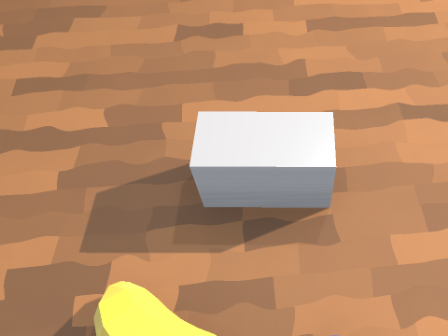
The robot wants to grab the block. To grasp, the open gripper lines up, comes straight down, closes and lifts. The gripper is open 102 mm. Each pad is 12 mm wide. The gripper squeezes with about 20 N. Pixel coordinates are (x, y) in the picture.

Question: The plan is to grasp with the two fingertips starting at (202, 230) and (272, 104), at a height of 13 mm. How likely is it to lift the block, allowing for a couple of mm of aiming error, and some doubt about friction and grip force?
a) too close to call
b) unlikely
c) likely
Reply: c
